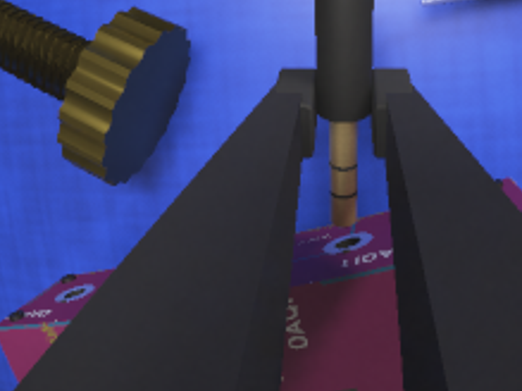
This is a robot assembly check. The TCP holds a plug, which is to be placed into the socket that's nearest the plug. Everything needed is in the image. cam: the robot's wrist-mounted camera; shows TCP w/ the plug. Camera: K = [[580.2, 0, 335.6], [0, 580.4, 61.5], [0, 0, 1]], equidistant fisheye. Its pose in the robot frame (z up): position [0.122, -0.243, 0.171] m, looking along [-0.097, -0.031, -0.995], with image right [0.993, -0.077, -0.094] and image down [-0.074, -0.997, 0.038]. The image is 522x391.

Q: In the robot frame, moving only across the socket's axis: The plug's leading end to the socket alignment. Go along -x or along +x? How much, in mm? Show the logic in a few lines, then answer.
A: Move right ≈ -0.3 mm, along [0.97, 0.20, -0.17]
Move farther from the camera ≈ 1.3 mm, along [-0.16, -0.03, -0.99]
x: -0.3 × 0.97 + 1.3 × -0.16 = -0.5 mm
Answer: -x, 0.5 mm
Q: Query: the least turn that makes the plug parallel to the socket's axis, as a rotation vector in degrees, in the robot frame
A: [-19, -4, 17]
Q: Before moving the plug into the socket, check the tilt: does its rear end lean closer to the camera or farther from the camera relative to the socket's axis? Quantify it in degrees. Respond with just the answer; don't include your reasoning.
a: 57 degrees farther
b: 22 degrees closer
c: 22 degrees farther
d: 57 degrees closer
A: b
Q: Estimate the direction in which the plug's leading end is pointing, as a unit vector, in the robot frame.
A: [-0.10, -0.94, -0.32]
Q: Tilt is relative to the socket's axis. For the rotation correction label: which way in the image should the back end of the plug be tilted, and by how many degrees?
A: Left, 13°
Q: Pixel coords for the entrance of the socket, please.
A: (348, 243)
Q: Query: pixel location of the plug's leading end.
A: (343, 222)
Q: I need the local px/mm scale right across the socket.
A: 4.1
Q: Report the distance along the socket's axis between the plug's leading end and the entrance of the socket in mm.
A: 5.9 mm
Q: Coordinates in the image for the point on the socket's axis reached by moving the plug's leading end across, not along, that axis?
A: (341, 221)
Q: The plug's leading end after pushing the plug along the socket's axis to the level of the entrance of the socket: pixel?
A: (349, 244)
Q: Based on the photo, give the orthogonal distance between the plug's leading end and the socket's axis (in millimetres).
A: 1.4 mm
